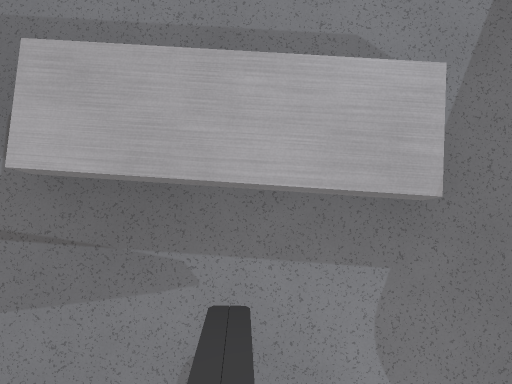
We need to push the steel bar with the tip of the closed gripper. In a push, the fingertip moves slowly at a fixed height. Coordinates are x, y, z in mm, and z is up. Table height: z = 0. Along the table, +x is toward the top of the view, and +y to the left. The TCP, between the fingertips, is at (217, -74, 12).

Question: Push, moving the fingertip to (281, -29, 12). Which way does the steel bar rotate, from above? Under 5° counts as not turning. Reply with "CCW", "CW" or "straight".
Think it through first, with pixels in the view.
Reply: The push goes from (230, 310) to (101, 121).
In the view, it goes mostly up.
The center of mass is at (227, 121).
The push's line passes left of the center of mass.
Pushing up, left of the center of mass, turns it clockwise.
Answer: CW

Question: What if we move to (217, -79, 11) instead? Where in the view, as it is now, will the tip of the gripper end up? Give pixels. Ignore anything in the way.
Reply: (245, 309)

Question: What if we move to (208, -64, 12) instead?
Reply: (199, 338)
